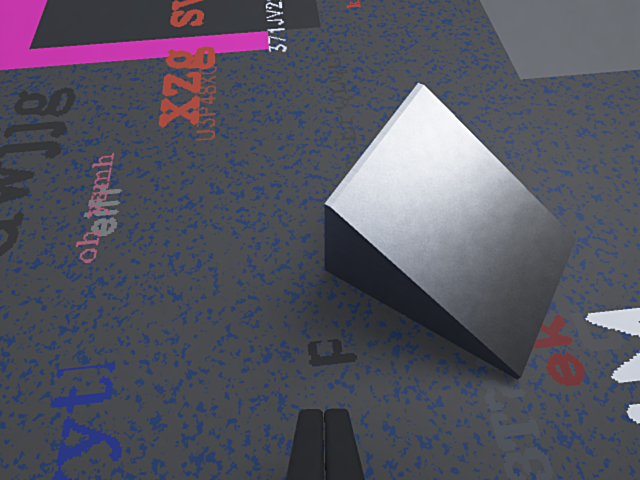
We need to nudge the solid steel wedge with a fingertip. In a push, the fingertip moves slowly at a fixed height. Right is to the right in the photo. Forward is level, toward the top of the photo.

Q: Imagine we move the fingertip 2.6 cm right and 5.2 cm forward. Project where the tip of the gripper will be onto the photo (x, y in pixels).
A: (410, 252)

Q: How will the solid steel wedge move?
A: It slides along with almost no turn.
